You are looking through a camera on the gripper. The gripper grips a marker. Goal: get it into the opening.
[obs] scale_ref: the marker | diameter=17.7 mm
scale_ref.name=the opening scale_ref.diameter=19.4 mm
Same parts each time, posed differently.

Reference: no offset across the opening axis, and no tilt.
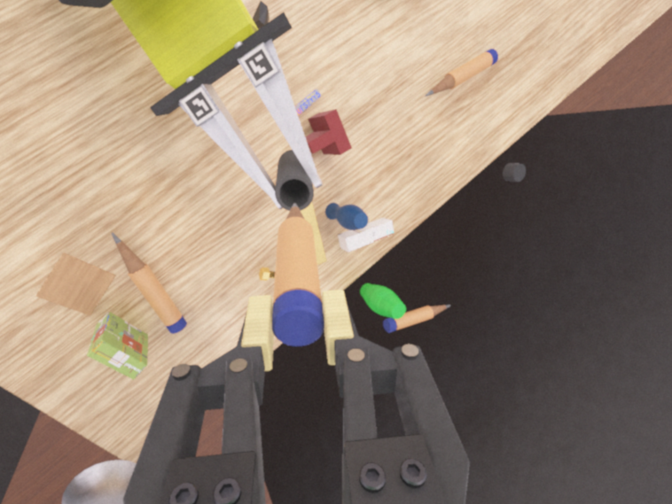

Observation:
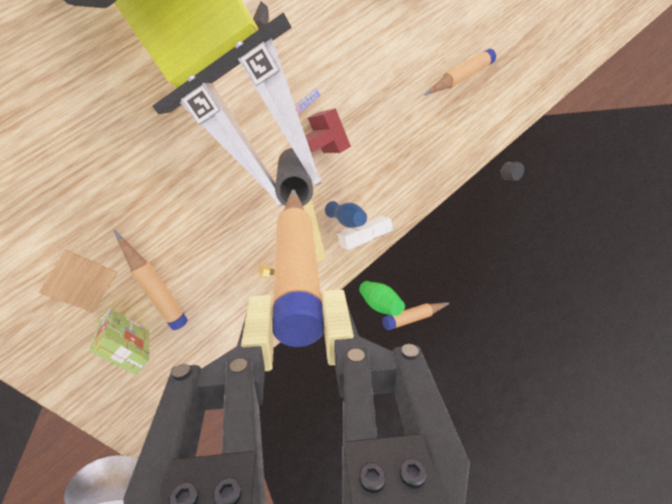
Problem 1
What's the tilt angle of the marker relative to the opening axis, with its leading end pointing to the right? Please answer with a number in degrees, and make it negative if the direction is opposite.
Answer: 0
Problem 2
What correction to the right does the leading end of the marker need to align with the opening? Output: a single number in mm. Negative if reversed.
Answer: 0.6
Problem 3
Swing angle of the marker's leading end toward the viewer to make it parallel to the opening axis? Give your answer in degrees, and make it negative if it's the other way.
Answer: -5
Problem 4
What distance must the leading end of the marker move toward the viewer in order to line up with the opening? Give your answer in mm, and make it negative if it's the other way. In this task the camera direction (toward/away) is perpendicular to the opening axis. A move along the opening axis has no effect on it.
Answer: -8.2
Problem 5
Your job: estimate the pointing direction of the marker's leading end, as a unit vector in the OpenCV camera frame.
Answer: [-0.10, -0.58, 0.81]
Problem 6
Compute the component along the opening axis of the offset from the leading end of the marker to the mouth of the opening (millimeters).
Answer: 23.2

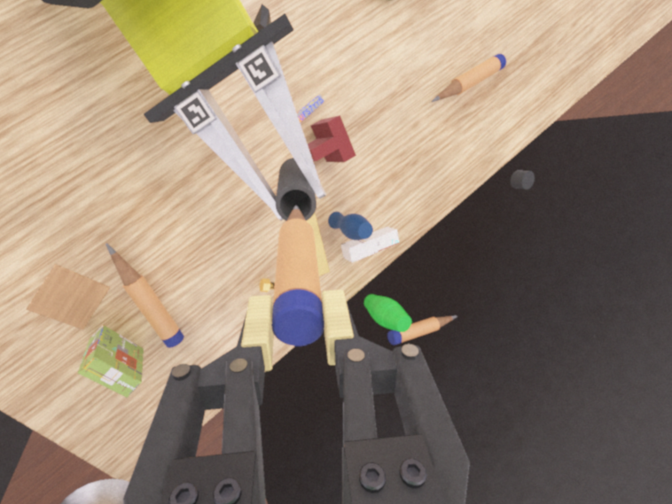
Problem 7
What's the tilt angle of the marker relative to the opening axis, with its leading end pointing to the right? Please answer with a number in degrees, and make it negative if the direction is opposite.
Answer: 0
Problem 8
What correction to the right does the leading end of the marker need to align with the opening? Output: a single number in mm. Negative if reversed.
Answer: 0.0
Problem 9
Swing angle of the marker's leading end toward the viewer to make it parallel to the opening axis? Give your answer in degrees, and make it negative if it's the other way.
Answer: 0
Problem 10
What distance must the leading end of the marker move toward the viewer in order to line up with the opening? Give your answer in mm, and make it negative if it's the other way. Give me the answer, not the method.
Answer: 0.5
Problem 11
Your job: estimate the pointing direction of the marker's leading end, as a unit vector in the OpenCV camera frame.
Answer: [-0.08, -0.49, 0.86]
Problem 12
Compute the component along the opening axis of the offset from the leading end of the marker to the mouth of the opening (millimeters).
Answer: 2.6

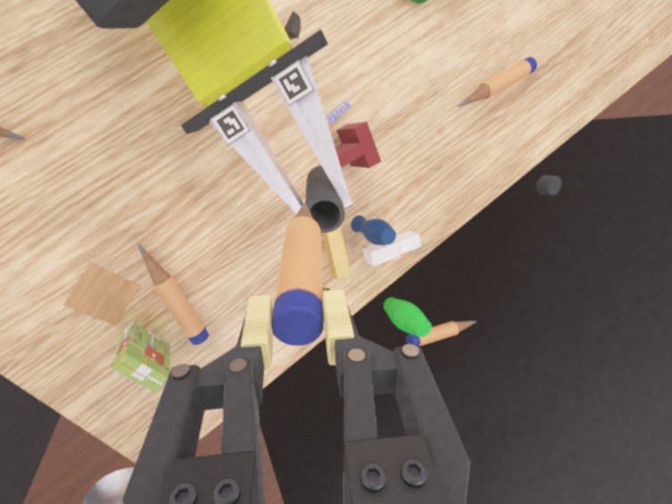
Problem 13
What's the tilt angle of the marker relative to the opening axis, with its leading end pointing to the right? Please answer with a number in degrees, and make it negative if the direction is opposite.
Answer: 0
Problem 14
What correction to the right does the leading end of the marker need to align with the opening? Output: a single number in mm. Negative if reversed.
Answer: 12.1
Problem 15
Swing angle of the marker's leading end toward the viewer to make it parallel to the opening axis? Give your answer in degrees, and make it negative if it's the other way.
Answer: 0
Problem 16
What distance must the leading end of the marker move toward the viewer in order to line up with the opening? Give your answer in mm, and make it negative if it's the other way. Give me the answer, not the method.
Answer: -8.4
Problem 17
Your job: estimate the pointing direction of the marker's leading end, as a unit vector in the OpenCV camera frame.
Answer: [-0.03, -0.51, 0.86]
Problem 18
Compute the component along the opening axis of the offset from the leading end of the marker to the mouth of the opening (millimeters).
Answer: 2.7

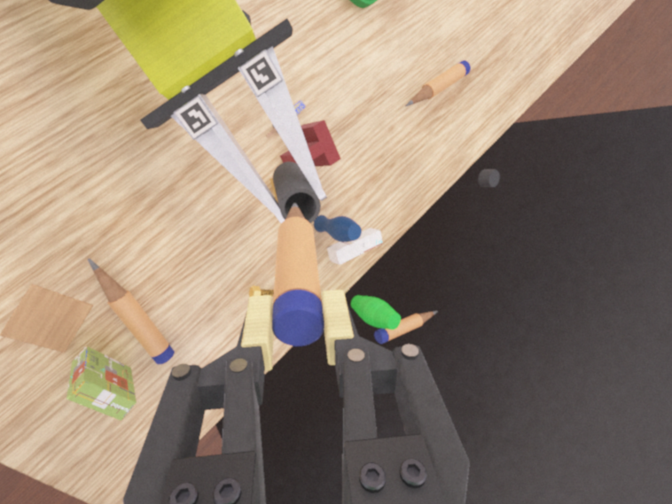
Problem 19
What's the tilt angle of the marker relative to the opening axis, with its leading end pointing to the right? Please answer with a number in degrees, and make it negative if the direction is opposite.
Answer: 7
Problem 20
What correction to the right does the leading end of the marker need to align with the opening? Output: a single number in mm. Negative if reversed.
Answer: 2.6
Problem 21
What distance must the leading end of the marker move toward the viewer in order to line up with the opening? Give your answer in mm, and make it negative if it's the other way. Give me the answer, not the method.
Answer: -3.8
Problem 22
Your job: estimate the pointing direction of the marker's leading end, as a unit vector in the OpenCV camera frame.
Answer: [-0.09, -0.51, 0.86]
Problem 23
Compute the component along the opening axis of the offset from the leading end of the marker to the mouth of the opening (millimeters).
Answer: 1.8

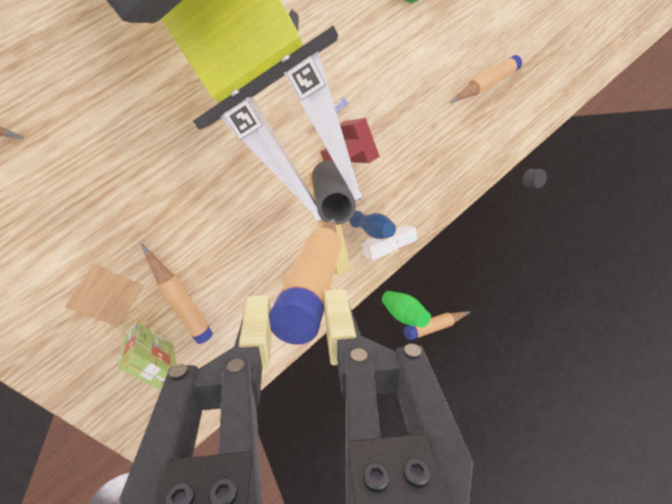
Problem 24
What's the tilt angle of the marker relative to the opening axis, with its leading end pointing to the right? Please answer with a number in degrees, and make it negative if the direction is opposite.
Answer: 11
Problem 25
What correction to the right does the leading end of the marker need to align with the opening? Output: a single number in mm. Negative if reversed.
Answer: 4.1
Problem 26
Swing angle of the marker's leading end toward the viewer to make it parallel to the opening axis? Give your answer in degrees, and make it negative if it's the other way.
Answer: 9
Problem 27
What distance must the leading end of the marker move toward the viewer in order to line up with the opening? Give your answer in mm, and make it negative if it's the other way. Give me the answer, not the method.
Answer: 2.8
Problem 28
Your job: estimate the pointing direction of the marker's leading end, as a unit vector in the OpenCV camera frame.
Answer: [0.14, -0.41, 0.90]
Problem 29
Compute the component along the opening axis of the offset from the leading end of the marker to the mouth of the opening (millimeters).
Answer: 11.4

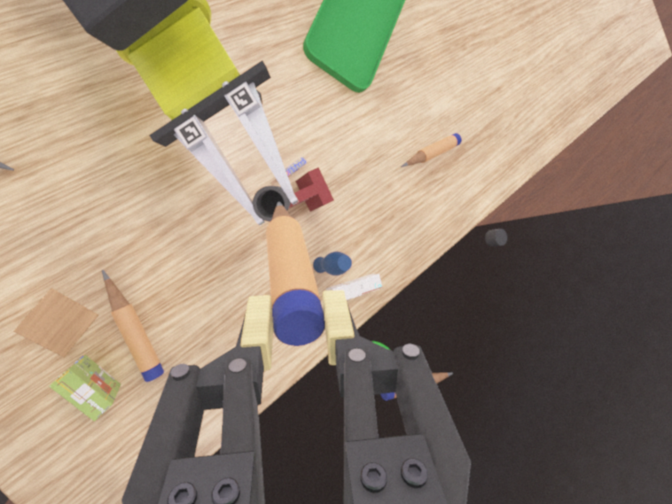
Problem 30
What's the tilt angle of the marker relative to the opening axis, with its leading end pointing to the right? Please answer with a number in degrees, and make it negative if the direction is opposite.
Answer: -6
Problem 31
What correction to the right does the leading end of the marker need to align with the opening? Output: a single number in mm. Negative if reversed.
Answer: -8.1
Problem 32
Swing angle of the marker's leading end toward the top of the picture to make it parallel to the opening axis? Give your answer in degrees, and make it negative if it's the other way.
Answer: -20
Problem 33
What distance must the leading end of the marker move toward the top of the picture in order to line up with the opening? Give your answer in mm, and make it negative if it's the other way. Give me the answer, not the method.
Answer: -1.9
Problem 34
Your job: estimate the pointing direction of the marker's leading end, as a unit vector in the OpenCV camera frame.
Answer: [-0.18, -0.51, 0.84]
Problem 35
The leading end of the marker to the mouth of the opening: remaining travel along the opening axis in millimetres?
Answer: Can't tell exactly when looking along the axis: about 31 to 57 mm. A look from the side would help.

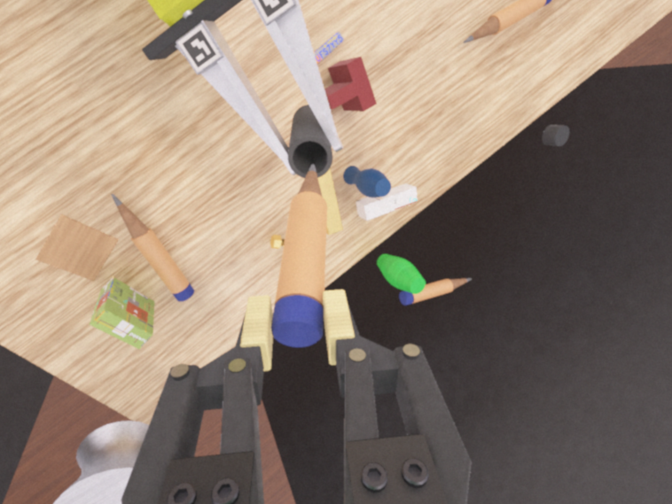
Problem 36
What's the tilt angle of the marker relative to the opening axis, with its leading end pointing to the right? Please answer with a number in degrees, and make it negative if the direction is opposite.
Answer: 3
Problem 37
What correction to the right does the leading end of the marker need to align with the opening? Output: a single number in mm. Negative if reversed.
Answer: -1.4
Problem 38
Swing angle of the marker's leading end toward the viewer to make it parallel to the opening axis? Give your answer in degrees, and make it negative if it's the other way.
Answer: -8
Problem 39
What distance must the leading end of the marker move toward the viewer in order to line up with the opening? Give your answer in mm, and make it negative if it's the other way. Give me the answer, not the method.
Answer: 3.5
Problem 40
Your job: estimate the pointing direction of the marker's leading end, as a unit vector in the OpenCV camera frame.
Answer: [0.02, -0.71, 0.70]
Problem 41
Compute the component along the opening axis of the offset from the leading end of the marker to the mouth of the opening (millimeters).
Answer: 1.7
